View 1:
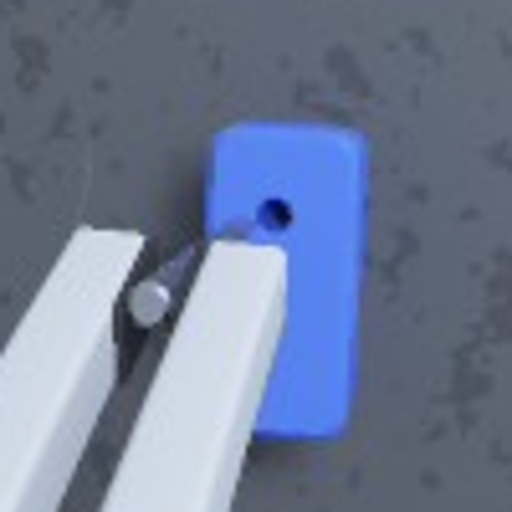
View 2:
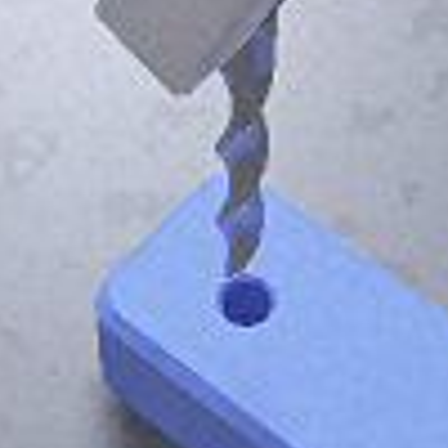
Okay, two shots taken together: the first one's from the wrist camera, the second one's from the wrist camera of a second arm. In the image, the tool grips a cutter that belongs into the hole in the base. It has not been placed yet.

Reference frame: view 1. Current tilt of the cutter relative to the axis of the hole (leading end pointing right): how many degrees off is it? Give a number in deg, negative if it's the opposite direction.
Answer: 0
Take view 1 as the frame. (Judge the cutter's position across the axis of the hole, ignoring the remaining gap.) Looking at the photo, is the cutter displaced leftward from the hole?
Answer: Yes
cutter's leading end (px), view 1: (245, 228)
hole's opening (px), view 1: (273, 216)
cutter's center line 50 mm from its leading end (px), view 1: (178, 282)
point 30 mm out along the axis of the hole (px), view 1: (243, 242)
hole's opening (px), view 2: (246, 301)
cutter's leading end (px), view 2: (237, 258)
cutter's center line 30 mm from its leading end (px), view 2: (244, 98)
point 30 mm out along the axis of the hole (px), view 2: (254, 156)
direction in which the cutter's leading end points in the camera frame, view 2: [0.05, 0.42, 0.91]
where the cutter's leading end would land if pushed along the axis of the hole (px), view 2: (234, 318)
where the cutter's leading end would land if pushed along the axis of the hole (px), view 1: (258, 218)
